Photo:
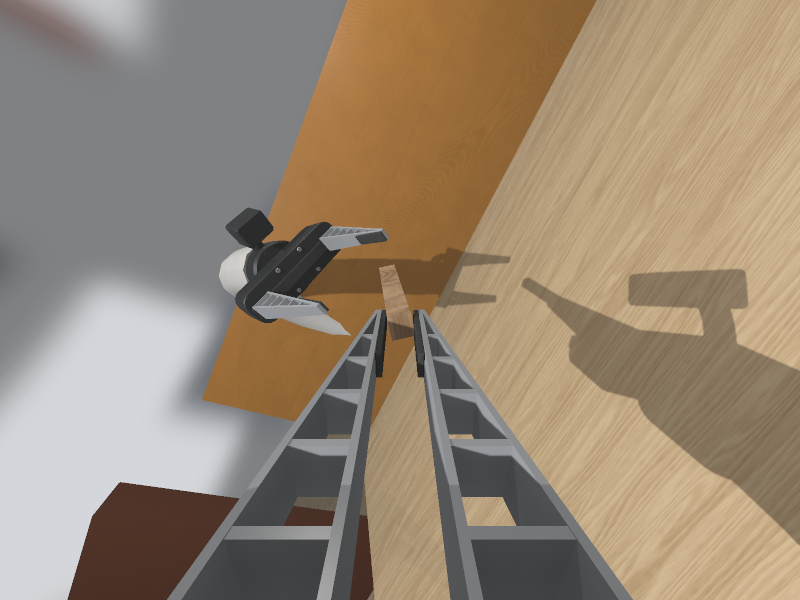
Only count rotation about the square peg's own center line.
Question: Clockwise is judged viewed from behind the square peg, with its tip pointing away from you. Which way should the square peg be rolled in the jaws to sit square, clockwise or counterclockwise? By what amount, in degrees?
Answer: 10 deg clockwise

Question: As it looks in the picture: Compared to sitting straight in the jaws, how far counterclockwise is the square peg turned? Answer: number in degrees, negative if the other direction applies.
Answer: 10
